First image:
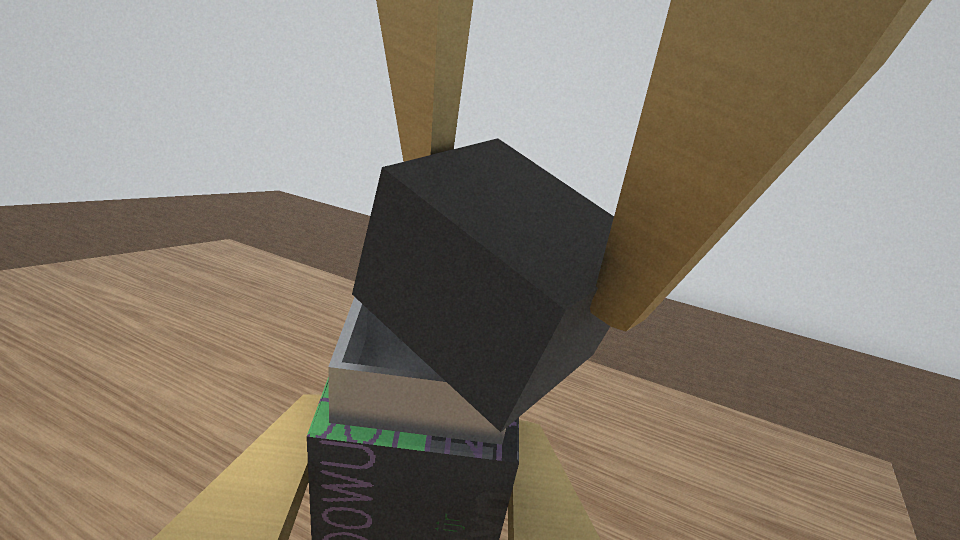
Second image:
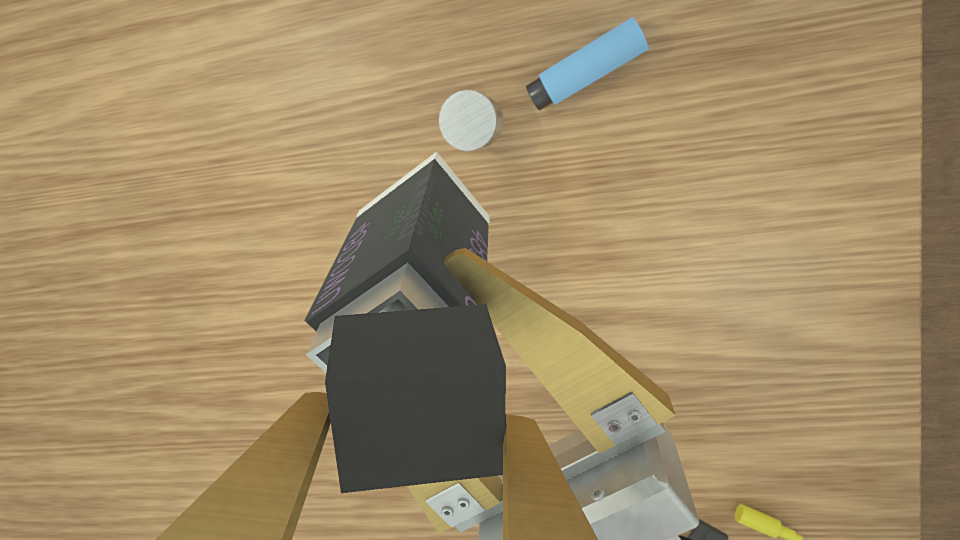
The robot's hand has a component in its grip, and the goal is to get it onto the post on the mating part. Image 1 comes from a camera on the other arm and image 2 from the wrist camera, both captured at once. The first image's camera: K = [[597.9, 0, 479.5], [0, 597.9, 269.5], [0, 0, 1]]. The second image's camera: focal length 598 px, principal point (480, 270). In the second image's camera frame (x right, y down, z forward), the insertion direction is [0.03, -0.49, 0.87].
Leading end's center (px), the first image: (476, 326)
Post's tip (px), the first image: (430, 331)
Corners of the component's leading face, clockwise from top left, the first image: (351, 295), (458, 248), (592, 355), (500, 433)
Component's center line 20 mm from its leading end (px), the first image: (506, 253)
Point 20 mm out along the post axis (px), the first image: (438, 255)
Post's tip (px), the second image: (385, 357)
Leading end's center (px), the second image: (415, 360)
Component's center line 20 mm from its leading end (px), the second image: (418, 404)
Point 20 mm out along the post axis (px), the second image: (373, 402)
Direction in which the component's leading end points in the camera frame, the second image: [-0.14, -0.42, 0.90]
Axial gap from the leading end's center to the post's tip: 6 mm
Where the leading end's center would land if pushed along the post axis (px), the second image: (417, 348)
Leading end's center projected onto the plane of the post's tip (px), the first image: (472, 346)
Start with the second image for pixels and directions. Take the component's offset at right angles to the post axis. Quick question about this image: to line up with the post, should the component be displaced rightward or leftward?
It should be displaced leftward.
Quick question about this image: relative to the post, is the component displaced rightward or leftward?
It's displaced rightward.
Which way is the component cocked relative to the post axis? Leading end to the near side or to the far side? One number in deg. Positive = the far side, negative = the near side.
6.1
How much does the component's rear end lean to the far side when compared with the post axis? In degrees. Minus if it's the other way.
-6.1
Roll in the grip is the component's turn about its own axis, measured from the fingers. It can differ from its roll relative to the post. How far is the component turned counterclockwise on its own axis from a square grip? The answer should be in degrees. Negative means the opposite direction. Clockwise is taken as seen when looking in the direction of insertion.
8.1
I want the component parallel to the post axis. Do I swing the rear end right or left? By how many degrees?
8.5° left
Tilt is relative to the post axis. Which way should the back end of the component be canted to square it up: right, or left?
It should be canted left.
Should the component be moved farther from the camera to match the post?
Yes
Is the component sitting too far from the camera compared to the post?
No
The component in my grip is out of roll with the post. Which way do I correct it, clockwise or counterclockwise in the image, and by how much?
Counterclockwise, by 37.3°.
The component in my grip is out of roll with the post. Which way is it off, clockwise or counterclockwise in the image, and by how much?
Clockwise, by 37.3°.
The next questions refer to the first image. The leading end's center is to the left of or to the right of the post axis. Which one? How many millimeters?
10 mm right
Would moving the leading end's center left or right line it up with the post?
Left
